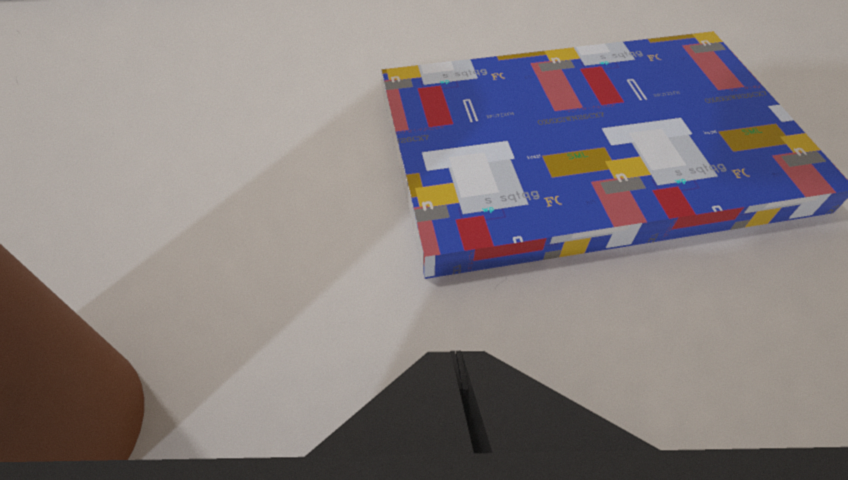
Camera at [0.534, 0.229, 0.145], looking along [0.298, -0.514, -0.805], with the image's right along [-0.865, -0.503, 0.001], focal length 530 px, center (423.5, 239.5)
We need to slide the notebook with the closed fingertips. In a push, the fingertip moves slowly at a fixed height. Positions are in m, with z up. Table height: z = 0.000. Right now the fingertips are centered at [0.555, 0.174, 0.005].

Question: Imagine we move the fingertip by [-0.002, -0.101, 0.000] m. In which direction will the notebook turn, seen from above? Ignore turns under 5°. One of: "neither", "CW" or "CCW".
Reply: CW

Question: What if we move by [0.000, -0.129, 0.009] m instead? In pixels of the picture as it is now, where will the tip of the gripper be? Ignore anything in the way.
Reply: [613, 86]

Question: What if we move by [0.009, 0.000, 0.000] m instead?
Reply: [426, 351]
